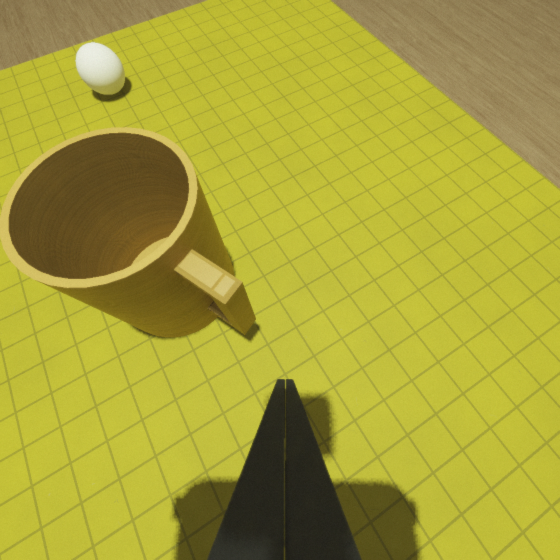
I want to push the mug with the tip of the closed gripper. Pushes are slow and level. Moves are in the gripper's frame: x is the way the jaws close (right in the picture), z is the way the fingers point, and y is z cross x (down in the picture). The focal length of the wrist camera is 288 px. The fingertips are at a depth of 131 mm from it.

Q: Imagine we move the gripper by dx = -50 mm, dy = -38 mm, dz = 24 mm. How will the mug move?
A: It slides along with almost no turn.

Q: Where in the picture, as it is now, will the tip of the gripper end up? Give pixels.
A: [188, 289]

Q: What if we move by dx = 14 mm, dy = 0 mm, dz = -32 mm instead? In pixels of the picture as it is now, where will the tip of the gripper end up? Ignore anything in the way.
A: [326, 433]

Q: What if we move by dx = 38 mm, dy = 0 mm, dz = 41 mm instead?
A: [349, 347]

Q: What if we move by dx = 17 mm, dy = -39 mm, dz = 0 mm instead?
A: [325, 300]

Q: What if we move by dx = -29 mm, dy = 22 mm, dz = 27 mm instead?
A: [233, 392]

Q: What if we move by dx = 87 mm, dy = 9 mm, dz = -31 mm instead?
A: [535, 459]

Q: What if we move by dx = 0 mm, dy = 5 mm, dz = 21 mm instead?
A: [285, 370]

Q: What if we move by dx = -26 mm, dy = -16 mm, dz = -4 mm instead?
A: [225, 354]
